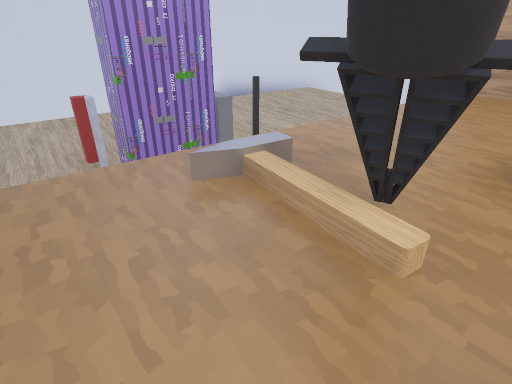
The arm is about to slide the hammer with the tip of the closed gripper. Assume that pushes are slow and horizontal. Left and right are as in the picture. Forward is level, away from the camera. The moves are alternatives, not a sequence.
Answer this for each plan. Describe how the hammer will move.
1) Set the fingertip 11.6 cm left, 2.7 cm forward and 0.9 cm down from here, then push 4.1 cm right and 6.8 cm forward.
It slides, and turns counterclockwise by about 45° (seen from above).
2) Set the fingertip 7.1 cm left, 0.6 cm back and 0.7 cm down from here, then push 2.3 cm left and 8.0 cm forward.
It slides, and turns counterclockwise by about 20° (seen from above).
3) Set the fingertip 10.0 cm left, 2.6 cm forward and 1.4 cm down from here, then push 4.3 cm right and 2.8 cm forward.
It slides, and turns counterclockwise by about 25° (seen from above).
